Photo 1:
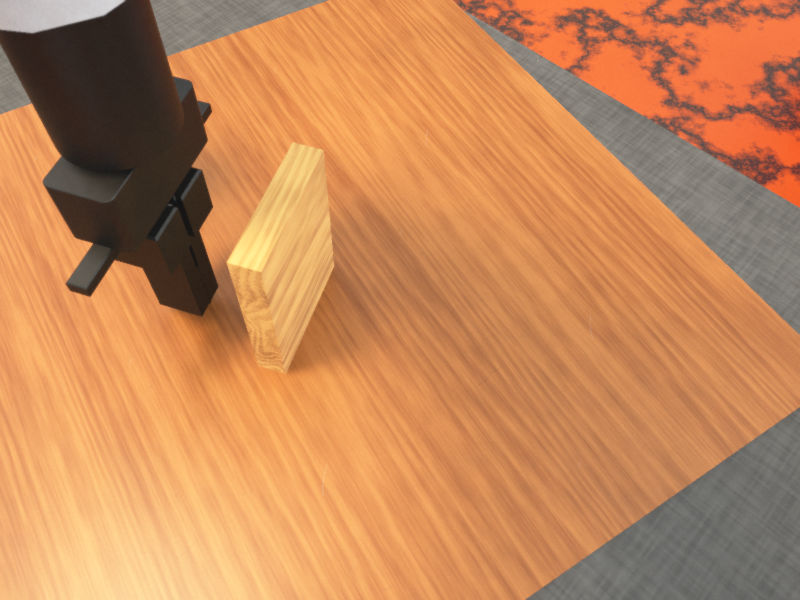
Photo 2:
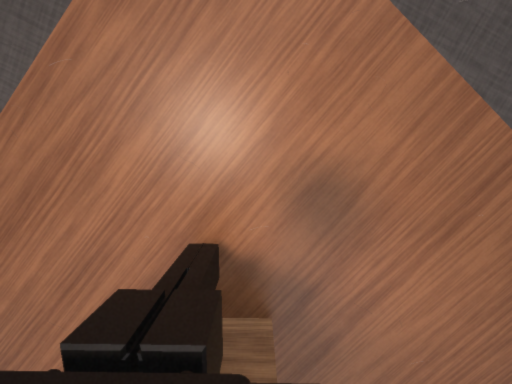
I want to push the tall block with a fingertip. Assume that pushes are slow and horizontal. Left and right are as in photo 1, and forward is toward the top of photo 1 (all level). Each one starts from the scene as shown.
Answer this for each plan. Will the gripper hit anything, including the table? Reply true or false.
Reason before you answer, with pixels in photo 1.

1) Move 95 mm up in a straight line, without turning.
Path of the gripper's tip: [190, 296] to [137, 168]
Height above the table: 6 mm to 101 mm
Nothing is in the way.
Answer: false

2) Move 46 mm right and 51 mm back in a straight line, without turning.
Path of the gripper's tip: [190, 296] to [270, 388]
Height above the table: 6 mm to 6 mm
After 39 mm, a finger hits the tall block at [235, 257].
Answer: true
